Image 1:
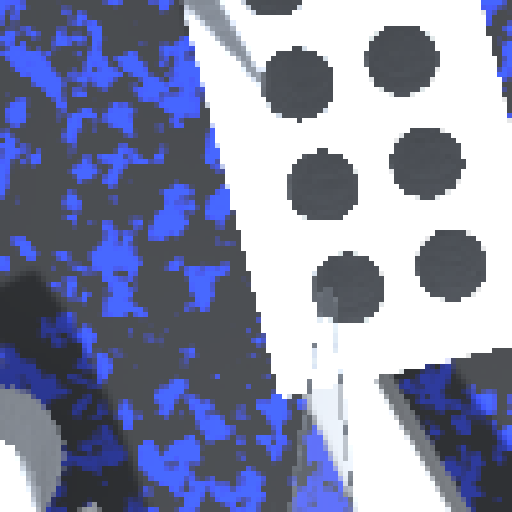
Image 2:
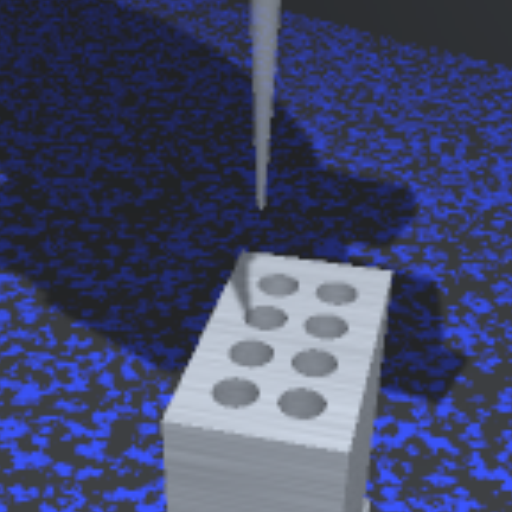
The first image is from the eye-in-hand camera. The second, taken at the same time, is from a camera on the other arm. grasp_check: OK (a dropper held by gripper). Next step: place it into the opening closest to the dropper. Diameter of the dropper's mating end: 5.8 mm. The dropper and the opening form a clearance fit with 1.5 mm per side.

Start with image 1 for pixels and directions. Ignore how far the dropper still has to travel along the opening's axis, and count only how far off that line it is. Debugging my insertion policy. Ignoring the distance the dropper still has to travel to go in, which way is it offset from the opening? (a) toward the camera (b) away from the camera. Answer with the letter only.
a
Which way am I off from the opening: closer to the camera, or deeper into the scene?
Closer to the camera.
